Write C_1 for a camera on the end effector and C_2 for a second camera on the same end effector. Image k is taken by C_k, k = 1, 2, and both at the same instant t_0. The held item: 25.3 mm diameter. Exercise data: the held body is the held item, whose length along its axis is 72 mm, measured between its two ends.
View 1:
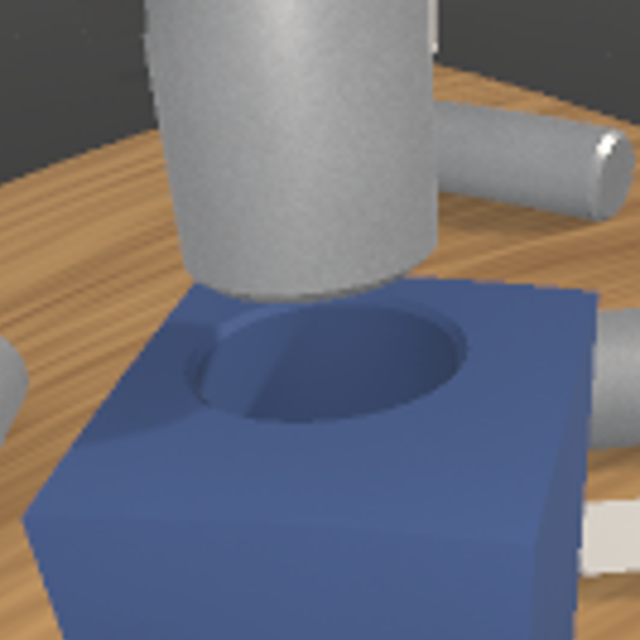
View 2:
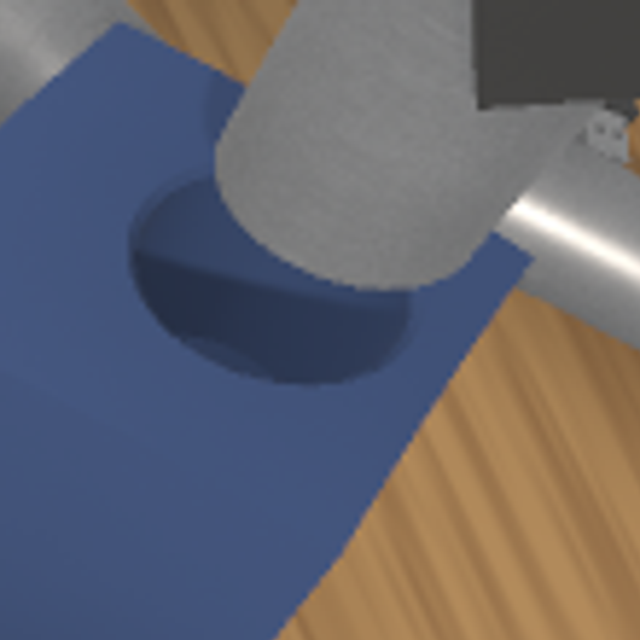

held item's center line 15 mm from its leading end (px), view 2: x=420, y=89
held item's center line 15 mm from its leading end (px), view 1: x=298, y=128
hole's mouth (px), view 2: x=281, y=265
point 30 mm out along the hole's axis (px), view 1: x=297, y=94
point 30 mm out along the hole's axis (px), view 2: x=426, y=51
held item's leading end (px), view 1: x=312, y=258
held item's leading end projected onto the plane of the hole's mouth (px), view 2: x=297, y=268
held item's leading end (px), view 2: x=344, y=198
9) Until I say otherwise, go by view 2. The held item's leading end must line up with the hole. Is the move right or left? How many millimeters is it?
1.5 mm left
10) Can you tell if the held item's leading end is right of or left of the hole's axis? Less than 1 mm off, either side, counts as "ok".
right
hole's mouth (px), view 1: x=325, y=351
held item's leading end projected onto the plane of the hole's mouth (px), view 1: x=321, y=345
